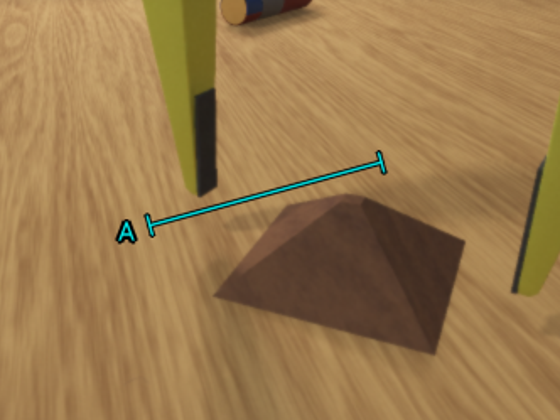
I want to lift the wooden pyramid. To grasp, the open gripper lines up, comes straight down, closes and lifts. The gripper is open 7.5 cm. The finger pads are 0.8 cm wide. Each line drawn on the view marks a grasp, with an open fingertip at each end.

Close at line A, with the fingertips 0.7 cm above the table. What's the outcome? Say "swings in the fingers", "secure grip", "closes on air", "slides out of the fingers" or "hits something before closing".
closes on air
